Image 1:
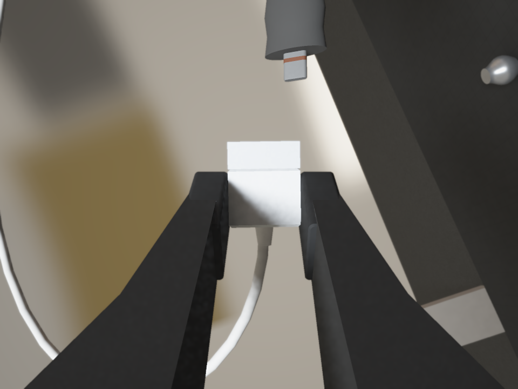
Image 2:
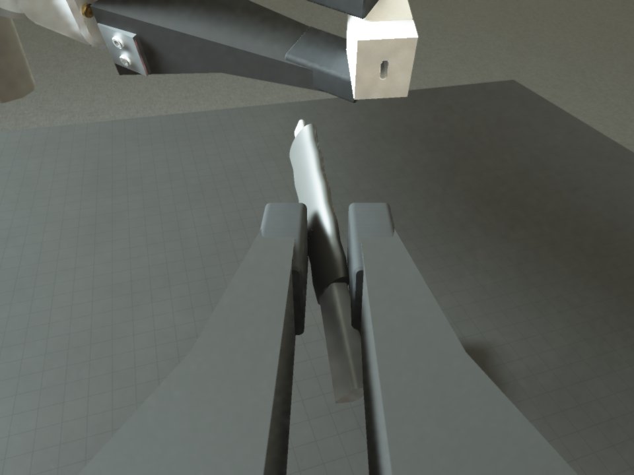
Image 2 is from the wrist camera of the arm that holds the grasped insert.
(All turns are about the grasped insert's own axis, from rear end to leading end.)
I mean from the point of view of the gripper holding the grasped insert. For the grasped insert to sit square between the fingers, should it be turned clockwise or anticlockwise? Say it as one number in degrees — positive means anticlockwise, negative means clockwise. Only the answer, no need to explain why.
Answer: 21.6
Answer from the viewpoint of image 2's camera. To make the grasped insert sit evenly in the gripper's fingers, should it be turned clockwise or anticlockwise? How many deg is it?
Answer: 21.6 deg anticlockwise
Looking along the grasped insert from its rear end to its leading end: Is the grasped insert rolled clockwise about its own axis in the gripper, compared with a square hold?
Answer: Yes
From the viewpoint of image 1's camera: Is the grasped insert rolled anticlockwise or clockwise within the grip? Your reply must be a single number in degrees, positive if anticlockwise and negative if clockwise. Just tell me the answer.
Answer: 21.6
